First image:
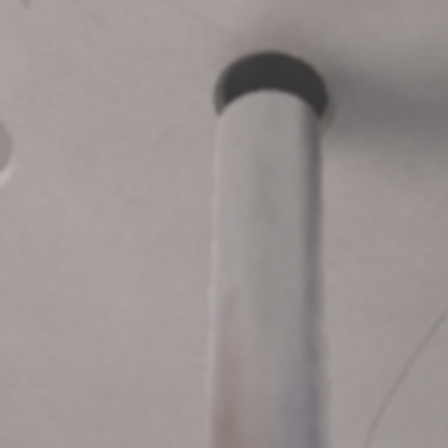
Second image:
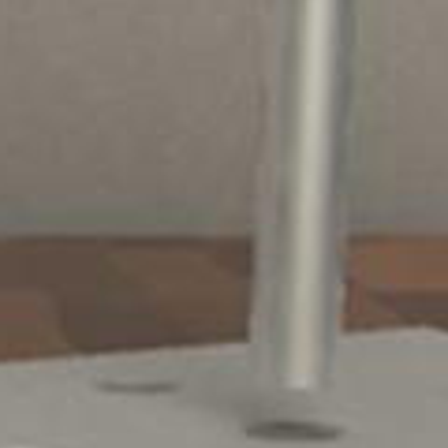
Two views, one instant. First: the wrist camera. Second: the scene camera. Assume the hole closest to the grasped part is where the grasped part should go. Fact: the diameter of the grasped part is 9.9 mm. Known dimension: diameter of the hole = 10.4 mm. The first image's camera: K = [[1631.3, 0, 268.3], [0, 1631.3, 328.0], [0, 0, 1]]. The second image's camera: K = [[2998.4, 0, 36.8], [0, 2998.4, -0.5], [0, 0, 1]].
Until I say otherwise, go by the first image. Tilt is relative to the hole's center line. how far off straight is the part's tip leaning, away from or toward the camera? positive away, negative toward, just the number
-4°
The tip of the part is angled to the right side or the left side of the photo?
It is angled to the left side.
